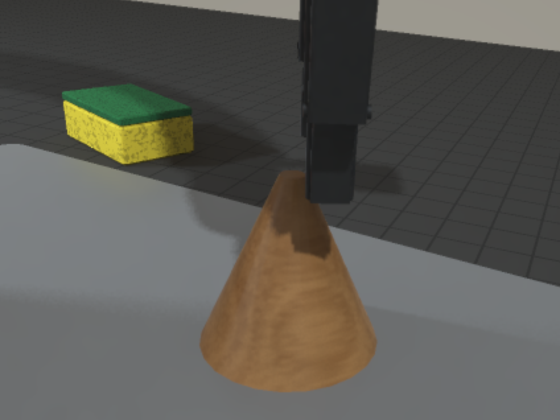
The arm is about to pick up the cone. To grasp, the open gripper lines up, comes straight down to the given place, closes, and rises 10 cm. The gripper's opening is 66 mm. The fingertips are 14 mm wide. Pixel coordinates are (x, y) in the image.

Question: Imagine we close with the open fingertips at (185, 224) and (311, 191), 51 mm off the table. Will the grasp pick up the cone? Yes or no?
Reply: No
